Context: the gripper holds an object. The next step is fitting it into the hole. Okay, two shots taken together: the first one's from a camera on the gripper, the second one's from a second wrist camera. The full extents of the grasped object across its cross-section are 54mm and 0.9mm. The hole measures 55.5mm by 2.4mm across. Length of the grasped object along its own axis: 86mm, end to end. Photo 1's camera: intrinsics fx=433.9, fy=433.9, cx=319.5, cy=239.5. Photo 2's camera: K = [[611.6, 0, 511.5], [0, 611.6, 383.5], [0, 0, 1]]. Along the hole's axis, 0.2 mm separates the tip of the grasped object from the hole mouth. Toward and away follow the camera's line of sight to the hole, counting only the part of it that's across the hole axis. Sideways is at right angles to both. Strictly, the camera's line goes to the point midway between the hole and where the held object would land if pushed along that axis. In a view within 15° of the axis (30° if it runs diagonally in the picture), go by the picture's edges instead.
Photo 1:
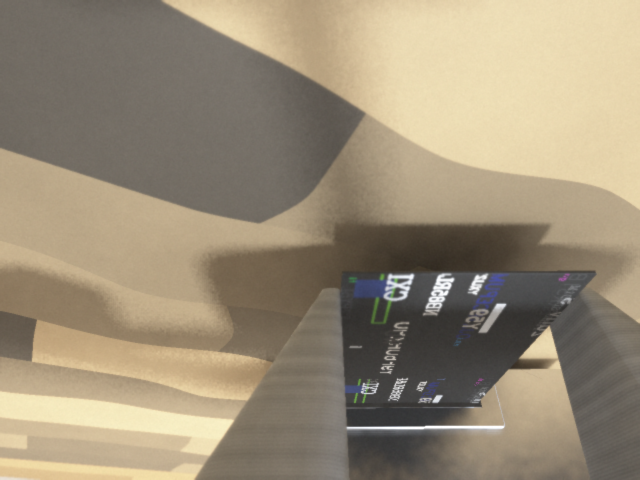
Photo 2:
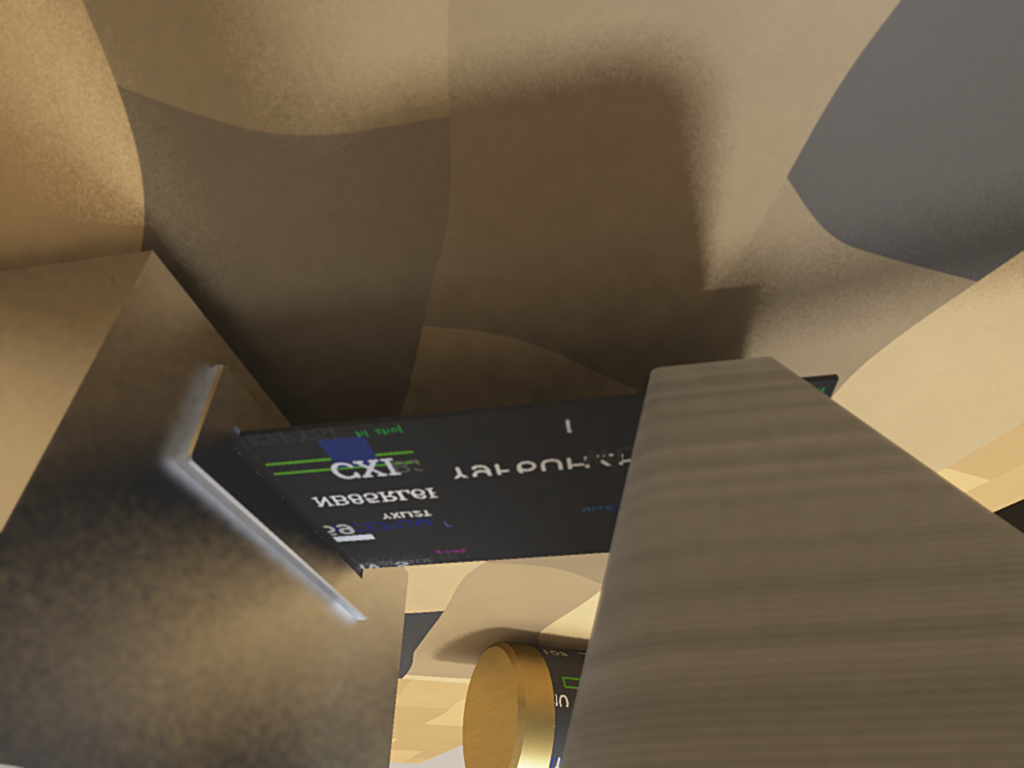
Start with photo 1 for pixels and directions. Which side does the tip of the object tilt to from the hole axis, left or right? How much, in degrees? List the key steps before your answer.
Tip at (404, 401)
50 mm back along its center line: (433, 344)
If it were straight, that would be at (433, 344)
The difference has a component of 0.3 px right
At about 3.81 px/mm, that's 0.3 / 3.81 = 0.1 mm
Its rear end leans asin(0.1 / 50) = 0° that way
So: 0°

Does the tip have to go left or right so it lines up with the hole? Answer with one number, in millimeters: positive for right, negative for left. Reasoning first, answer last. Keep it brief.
Tip at (404, 401), hole at (405, 403)
Gap along the axis ≈ 0.2 mm
Pushed straight in, it lands at (404, 401)
Its miss has a component of 1.2 px left
Scale that way ≈ 2.88 px/mm
Offset = 1.2 / 2.88 = 0.4 mm
So: +0.4
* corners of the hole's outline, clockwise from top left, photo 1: (329, 400), (479, 399), (481, 406), (329, 407)
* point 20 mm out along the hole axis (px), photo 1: (414, 384)
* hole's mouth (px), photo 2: (310, 516)
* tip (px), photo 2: (311, 512)
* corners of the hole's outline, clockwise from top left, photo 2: (235, 428), (363, 566), (361, 576), (231, 442)
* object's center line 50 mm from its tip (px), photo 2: (582, 491)
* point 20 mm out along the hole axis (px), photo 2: (415, 508)
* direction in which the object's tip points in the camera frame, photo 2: [-0.99, 0.10, 0.12]
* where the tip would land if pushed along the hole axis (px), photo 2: (310, 512)

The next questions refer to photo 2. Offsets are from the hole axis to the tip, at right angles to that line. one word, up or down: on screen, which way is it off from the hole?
up

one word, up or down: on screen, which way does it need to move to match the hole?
down
